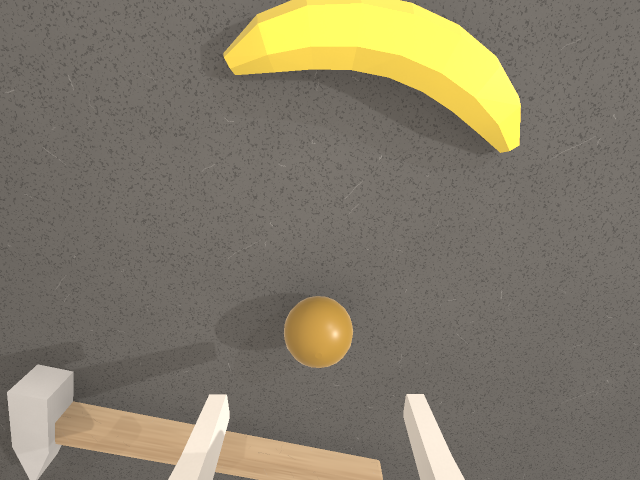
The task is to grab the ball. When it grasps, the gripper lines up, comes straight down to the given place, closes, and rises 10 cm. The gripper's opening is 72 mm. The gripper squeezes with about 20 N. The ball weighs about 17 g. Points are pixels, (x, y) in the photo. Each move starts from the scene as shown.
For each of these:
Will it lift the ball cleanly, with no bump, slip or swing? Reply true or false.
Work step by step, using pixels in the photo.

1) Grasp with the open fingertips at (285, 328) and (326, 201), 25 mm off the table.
Way in: a finger hits the ball at (294, 343).
Answer: false

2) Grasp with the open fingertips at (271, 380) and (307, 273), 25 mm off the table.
Way in: clear.
The fingers overlap it by 9 mm from their tips.
They meet a corner or a slope.
That's too steep for friction to hold.
Answer: false

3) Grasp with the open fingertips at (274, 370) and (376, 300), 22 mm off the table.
Way in: clear.
The fingers overlap it by 16 mm from their tips.
Width at the pads: 36 mm
Once gripped, the pads press on it about 10° from head-on.
Weight: about 17 g
Center of mass: (318, 331), 3 mm horizontally from the middle of where it's gripped
The pads can hold that.
Answer: true

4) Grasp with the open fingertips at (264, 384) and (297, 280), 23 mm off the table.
Way in: clear.
The fingers overlap it by 9 mm from their tips.
They meet a corner or a slope.
That's too steep for friction to hold.
Answer: false

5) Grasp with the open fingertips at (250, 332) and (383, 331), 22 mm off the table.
Way in: clear.
The fingers overlap it by 16 mm from their tips.
Width at the pads: 36 mm
Once gripped, the pads press on it about 10° from head-on.
Weight: about 17 g
Center of mass: (318, 331), 2 mm horizontally from the middle of where it's gripped
The pads can hold that.
Answer: true
